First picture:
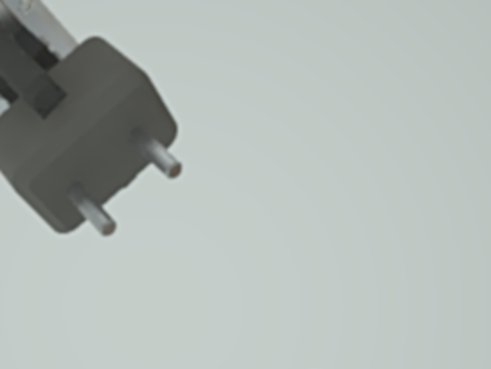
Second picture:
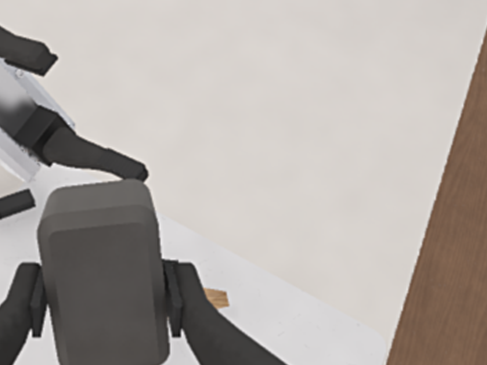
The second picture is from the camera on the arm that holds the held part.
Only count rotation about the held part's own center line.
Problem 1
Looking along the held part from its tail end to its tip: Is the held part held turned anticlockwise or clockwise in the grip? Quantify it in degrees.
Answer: 7° anticlockwise
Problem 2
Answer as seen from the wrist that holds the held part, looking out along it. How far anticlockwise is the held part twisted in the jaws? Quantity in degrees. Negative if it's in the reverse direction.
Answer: +7
